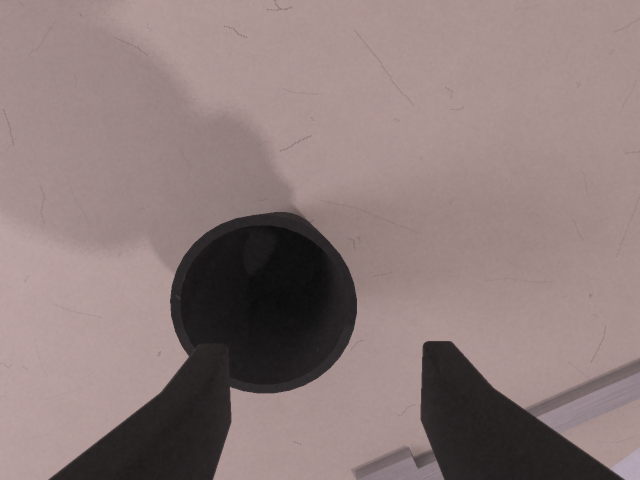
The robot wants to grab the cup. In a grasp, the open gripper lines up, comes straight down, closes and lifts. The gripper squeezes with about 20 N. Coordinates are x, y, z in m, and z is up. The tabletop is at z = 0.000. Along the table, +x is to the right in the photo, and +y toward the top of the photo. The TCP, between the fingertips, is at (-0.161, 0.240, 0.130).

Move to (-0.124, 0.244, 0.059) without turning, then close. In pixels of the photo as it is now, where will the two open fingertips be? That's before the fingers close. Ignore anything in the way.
(353, 289) and (475, 288)

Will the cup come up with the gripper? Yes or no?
No
